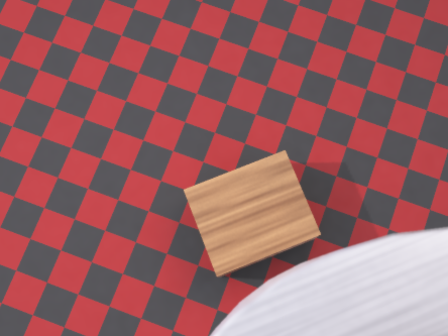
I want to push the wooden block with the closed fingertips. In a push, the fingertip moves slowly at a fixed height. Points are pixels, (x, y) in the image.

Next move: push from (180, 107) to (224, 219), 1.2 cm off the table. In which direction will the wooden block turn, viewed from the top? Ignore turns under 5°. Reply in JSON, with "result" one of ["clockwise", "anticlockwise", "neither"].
{"result": "anticlockwise"}

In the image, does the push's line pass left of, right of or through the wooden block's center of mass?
Left of it

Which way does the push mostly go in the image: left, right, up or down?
down
